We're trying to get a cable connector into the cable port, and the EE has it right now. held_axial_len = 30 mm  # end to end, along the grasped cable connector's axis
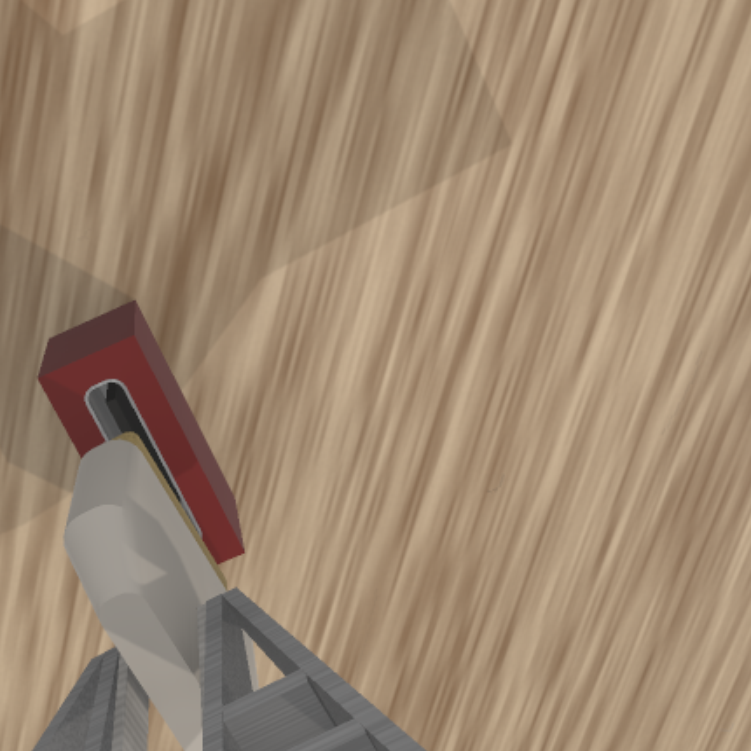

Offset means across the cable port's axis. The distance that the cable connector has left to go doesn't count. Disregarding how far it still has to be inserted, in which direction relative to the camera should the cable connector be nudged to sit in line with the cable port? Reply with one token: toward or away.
toward

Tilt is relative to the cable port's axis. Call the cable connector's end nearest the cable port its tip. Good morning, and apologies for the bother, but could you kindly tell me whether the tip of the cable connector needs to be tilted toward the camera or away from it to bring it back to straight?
Toward

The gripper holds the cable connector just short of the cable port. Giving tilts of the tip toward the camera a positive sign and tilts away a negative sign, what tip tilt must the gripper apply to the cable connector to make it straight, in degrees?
+2°

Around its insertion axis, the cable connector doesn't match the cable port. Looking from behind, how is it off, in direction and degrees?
Counter-clockwise by 4°

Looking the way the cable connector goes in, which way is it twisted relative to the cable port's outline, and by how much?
Counterclockwise, 4°

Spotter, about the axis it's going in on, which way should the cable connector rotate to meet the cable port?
Clockwise

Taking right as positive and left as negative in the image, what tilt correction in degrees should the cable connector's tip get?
-2°

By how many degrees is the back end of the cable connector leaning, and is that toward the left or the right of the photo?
2°, toward the left.

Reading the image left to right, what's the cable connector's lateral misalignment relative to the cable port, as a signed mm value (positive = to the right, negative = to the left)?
+2.8 mm

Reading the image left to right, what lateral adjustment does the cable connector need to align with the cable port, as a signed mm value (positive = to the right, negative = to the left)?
-2.8 mm

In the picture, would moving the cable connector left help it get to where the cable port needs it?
Yes
